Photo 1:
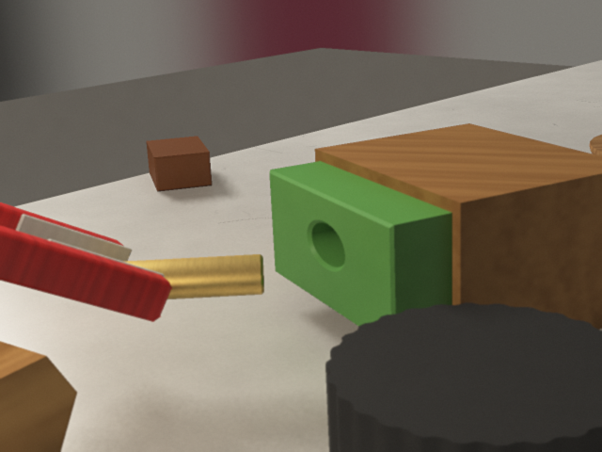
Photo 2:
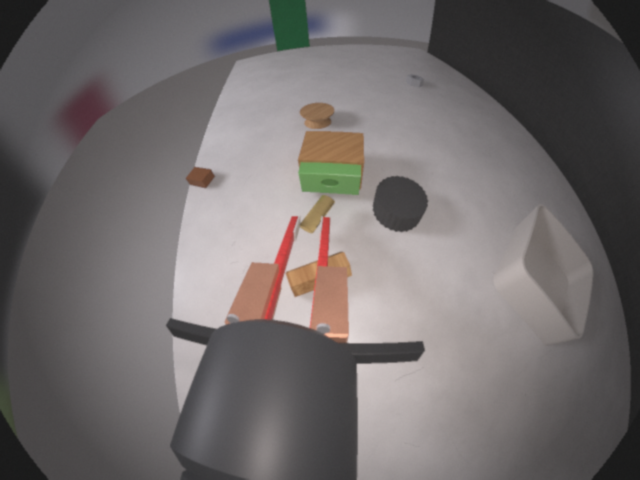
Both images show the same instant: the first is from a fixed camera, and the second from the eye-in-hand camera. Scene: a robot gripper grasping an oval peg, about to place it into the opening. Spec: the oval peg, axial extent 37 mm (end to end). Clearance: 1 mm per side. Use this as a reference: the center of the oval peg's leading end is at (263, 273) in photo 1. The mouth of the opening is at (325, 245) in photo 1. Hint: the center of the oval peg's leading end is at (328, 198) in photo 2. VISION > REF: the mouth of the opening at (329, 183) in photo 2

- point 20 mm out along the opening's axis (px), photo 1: (245, 262)
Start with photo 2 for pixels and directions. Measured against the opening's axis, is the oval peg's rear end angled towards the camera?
no
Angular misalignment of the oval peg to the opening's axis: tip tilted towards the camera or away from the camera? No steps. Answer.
towards
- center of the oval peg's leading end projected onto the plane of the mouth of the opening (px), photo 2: (330, 185)
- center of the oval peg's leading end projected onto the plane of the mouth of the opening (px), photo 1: (326, 259)
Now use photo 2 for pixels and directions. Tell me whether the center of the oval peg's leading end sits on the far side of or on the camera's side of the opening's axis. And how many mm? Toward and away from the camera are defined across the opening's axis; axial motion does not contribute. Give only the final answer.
far side, 3.4 mm
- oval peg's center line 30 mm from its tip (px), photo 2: (310, 222)
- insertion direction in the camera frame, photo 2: [0.12, -0.88, 0.46]
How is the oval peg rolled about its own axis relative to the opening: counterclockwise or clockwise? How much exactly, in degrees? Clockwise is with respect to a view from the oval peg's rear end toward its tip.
clockwise, 2°
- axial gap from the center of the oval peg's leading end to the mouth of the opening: 15.8 mm
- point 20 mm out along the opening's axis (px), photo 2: (327, 199)
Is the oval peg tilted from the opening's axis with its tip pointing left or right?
right
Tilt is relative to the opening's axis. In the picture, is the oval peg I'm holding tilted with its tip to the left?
No
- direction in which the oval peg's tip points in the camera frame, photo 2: [0.52, -0.76, 0.38]
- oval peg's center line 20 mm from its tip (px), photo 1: (172, 278)
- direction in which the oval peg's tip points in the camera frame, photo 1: [1.00, -0.05, 0.03]
